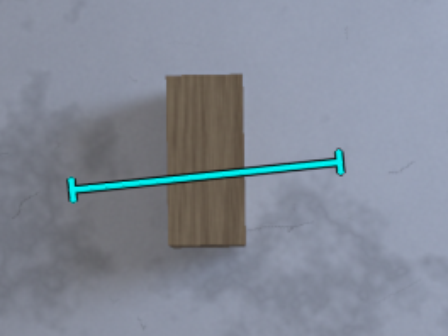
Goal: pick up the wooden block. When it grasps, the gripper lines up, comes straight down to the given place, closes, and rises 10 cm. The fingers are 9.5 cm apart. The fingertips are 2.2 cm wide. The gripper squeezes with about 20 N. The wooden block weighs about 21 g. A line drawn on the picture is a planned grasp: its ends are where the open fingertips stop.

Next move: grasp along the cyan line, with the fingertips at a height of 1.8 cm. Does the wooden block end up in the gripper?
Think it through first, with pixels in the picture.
Open fingertips: (72, 190) and (339, 162)
Way in: clear.
The fingers overlap it by 0.4 cm from their tips.
Width at the pads: 2.8 cm
Once gripped, the pads press on it head-on.
Weight: about 21 g
Center of mass: (206, 164), 0.5 cm horizontally from the middle of where it's gripped
The pads can hold that.
Answer: Yes.
